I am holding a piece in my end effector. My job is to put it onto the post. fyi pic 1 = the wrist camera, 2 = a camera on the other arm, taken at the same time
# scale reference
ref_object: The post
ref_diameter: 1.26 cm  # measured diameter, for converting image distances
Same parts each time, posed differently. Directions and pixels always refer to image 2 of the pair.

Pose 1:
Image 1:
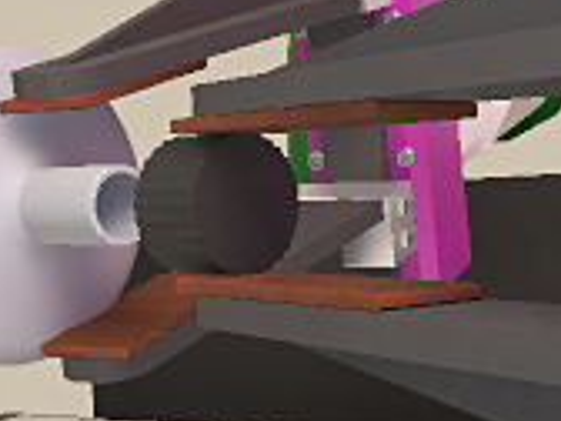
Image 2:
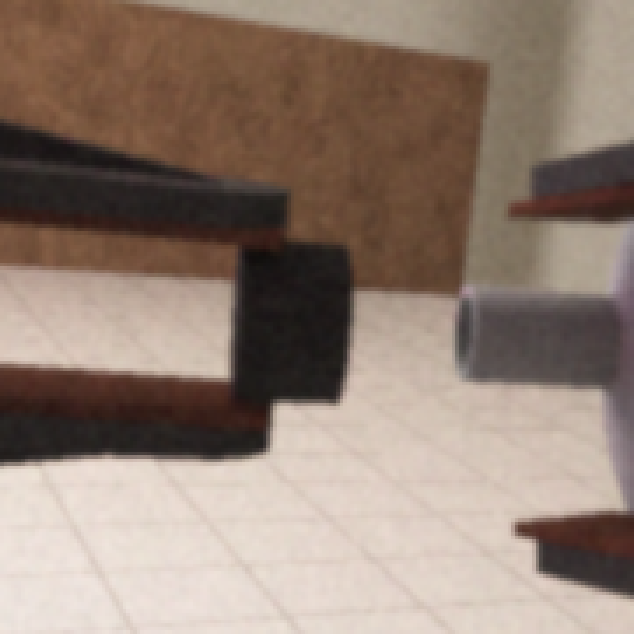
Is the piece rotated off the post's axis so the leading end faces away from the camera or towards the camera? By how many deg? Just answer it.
0 degrees
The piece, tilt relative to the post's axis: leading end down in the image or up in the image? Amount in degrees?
0 degrees
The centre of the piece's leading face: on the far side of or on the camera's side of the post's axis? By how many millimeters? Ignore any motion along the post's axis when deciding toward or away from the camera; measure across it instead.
0.0 mm

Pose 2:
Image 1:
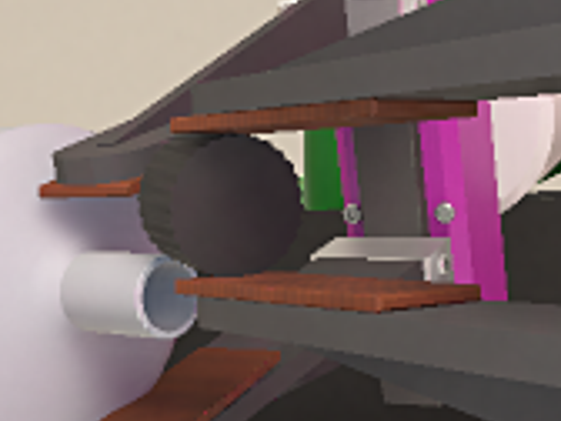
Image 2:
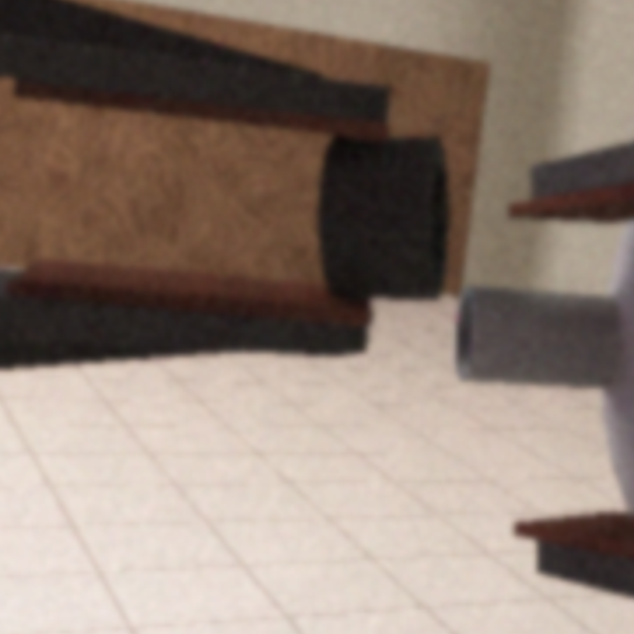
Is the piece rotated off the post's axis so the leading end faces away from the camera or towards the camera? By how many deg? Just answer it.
towards, 19 degrees
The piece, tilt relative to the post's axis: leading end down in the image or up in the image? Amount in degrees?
up, 3 degrees
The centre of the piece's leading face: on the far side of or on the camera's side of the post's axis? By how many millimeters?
camera's side, 4.6 mm
